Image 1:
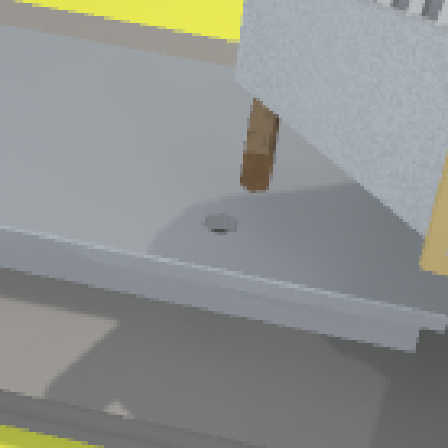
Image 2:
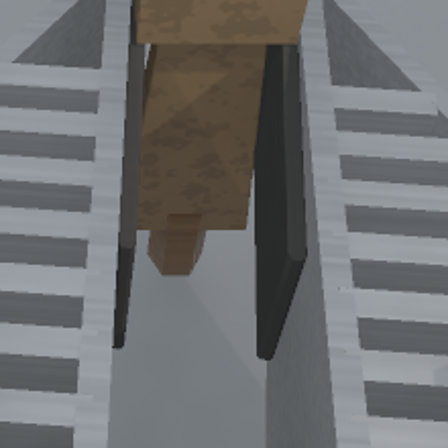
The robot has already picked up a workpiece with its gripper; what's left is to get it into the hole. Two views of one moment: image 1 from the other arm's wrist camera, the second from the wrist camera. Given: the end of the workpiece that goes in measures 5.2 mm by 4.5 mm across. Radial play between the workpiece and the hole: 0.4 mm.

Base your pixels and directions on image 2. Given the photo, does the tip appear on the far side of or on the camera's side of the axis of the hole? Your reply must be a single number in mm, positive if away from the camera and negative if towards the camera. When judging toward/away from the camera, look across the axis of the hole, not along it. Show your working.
Image 2: tip at [173, 256], hole at [81, 233]
Image 1: tip at [254, 184], hole at [221, 223]
Let g be the gap along the axis, d the offset away from image 2's camera, and s the offset to the right in image 2
s ≈ 9.1 mm
In image 2 it looks -1.7 mm out along the axis: 0.47 g + 0.88 d - 0.06 s = -1.7
In image 1 it looks 6.4 mm out along the axis: 0.84 g + 0.12 d + 0.53 s = 6.4
Solving: g = 2.2 mm, d = -2.5 mm
=> -2.5

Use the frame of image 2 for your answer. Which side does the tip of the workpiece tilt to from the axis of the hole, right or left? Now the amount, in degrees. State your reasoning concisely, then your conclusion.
Tip at [173, 256]
30 mm back along its center line: [203, 76]
If it were straight, that would be at [203, 76]
The difference has a component of 0.0 px right
At about 13.03 px/mm, that's 0.0 / 13.03 = 0.0 mm
Its back end leans asin(0.0 / 30) = 0° that way
=> 0 degrees

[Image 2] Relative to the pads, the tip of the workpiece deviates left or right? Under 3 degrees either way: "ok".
ok
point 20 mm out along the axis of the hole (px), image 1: [237, 102]
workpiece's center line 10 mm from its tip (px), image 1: [263, 126]
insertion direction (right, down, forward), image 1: [-0.06, 0.68, 0.73]
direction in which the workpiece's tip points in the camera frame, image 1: [-0.06, 0.68, 0.73]
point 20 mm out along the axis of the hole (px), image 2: [86, 122]
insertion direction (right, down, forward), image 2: [-0.03, 0.64, 0.77]
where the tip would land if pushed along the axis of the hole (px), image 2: [172, 267]
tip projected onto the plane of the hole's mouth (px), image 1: [253, 197]
